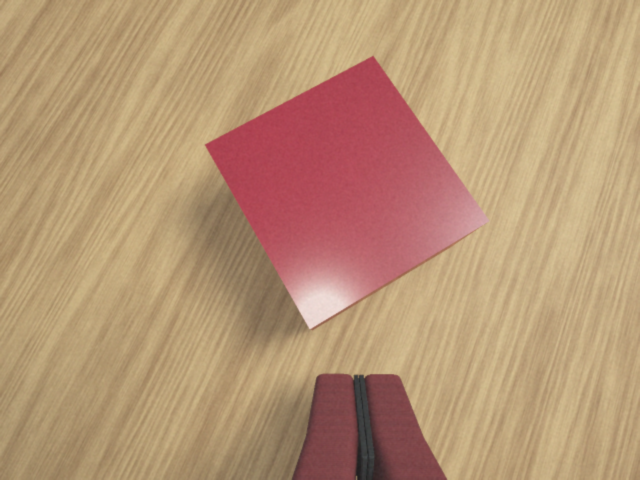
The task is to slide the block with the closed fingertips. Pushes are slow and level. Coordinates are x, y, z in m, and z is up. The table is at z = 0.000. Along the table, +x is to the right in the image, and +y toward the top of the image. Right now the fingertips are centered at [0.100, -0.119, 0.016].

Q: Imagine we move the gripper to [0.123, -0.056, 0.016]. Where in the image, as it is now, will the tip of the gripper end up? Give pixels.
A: [429, 172]

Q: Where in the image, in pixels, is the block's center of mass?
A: [340, 202]

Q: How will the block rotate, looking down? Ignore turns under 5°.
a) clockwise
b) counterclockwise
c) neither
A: b

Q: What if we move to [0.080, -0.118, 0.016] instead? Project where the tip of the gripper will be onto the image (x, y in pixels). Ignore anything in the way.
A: [278, 394]

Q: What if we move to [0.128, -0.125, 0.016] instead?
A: [462, 422]

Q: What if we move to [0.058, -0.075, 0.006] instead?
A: [215, 241]

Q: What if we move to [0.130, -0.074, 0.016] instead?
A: [456, 231]
